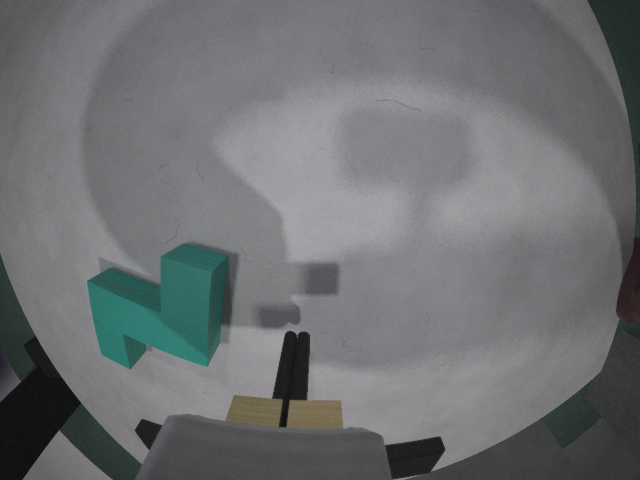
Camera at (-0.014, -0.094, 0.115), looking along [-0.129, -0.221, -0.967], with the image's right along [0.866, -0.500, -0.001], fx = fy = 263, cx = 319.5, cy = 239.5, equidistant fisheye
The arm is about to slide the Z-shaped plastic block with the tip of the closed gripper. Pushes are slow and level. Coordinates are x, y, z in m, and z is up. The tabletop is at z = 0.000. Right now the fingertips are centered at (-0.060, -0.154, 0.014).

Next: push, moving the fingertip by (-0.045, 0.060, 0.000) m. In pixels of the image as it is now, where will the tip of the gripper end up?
(155, 277)

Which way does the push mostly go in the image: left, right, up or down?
left

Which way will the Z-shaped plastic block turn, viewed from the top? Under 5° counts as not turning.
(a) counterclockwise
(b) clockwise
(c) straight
a

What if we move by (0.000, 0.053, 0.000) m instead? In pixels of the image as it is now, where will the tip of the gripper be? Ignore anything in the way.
(231, 245)

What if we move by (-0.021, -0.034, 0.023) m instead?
(296, 428)
